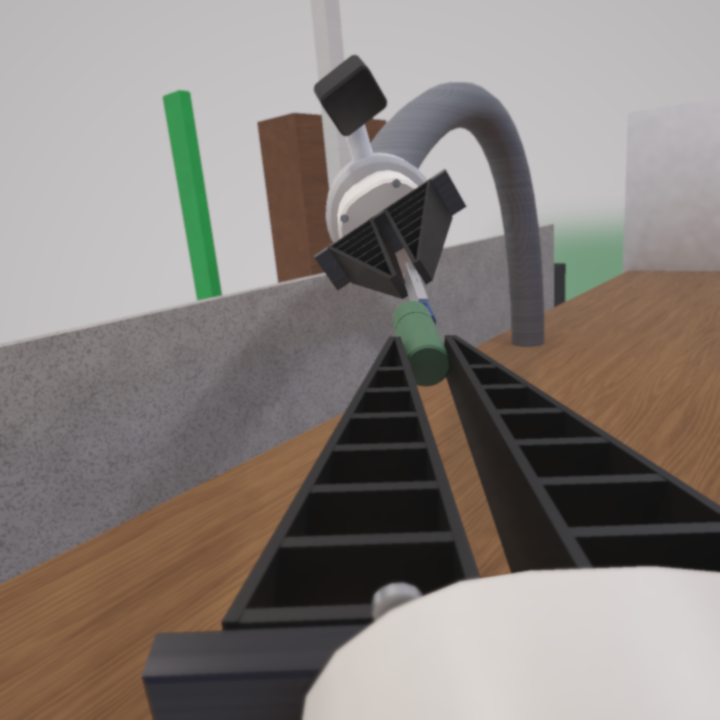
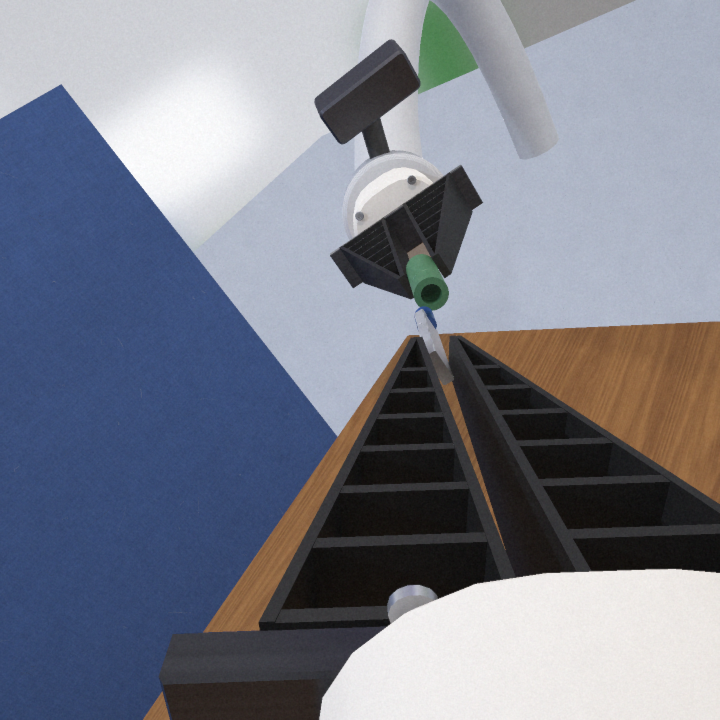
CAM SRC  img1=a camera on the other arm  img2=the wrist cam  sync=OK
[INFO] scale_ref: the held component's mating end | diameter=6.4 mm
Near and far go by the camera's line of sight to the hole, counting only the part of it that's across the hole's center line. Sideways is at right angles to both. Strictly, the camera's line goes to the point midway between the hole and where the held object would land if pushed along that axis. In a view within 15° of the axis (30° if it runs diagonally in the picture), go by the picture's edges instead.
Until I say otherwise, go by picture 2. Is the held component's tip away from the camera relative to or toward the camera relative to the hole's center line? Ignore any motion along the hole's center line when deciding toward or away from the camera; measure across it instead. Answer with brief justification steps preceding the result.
Picture 2: tip at [423, 315], hole at [431, 294]
Picture 1: tip at [426, 322], hole at [411, 319]
Let g be the gap along the axis, d the offset away from picture 2's camera, and s the offset to the right in picture 2
s ≈ -4.9 mm
In picture 2 it looks 5.6 mm out along the axis: 0.31 g + 0.95 d + 0.04 s = 5.6
In picture 1 it looks -2.8 mm out along the axis: 0.37 g - 0.92 d + 0.11 s = -2.8
Solving: g = 5.0 mm, d = 4.5 mm
Answer: Away
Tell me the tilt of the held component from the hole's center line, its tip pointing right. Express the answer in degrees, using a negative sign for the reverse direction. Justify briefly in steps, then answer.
Tip at [423, 315]
30 mm back along its center line: [432, 344]
If it were straight, that would be at [434, 348]
The difference has a component of 0.6 px left
At about 3.42 px/mm, that's 0.6 / 3.42 = 0.2 mm
Its rear end leans asin(0.2 / 30) = 0° that way
Answer: 0
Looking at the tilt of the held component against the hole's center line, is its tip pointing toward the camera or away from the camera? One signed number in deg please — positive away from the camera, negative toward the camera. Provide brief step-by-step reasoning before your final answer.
If it were straight, the held component would be seen about 20° from end-on
It's seen about 17° from end-on
Its rear end leans 20 - 17 = 3° toward the camera, so its tip points away from the camera
Answer: 3
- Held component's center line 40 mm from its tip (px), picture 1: [411, 281]
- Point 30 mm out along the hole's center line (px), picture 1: [401, 290]
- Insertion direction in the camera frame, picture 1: [0.04, 0.42, -0.91]
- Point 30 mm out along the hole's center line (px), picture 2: [443, 323]
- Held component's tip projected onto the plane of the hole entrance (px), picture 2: [422, 310]
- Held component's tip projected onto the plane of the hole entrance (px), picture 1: [429, 328]
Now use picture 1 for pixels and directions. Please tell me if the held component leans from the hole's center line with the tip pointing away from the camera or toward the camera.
Away
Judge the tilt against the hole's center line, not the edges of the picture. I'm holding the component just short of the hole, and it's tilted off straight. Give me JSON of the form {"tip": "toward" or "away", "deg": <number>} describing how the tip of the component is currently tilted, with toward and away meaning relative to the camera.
{"tip": "away", "deg": 3}
